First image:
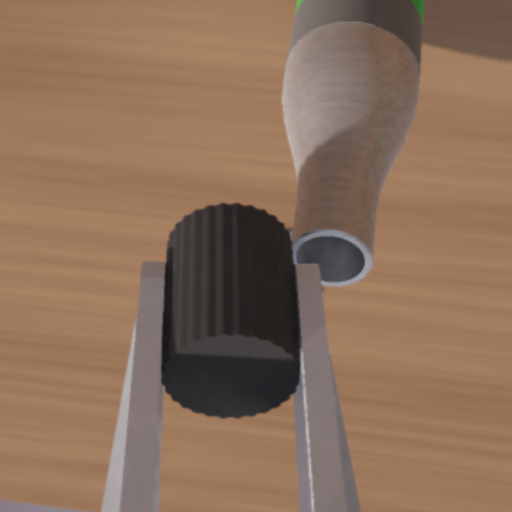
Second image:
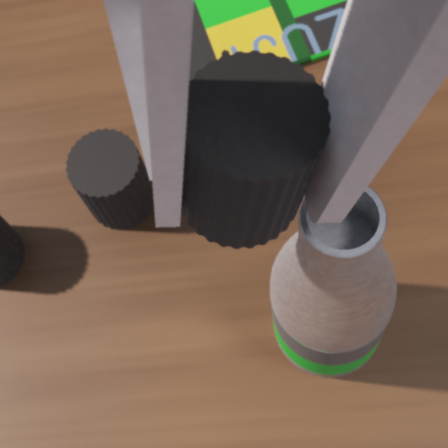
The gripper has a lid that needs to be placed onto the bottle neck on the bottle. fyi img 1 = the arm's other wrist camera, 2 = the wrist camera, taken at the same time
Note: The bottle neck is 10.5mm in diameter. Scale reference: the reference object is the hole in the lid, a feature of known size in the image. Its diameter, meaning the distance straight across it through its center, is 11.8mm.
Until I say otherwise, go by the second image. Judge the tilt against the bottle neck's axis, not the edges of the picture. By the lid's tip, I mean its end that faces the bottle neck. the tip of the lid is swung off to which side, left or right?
left
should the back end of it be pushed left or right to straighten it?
left
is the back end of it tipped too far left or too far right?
right
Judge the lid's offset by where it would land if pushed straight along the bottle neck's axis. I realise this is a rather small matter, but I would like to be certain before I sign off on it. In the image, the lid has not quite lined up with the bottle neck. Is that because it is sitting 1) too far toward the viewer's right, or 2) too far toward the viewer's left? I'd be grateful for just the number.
2
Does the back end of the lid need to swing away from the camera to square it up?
No
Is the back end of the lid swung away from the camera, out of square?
Yes
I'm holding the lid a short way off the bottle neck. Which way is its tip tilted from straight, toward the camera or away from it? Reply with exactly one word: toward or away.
toward
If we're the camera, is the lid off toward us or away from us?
away from us
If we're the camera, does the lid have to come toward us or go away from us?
toward us
